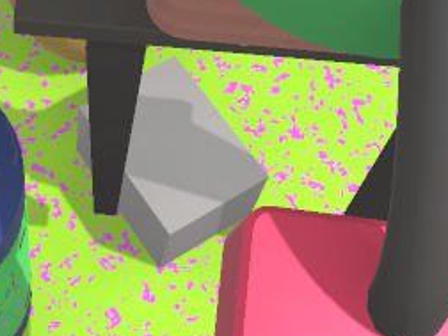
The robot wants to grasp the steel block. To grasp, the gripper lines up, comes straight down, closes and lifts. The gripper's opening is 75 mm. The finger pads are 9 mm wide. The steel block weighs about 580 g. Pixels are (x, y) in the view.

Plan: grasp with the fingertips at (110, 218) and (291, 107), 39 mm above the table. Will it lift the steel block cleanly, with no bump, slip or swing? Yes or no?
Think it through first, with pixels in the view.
Way in: clear.
Between the pads: nothing. They close 7 mm short of it.
Answer: No
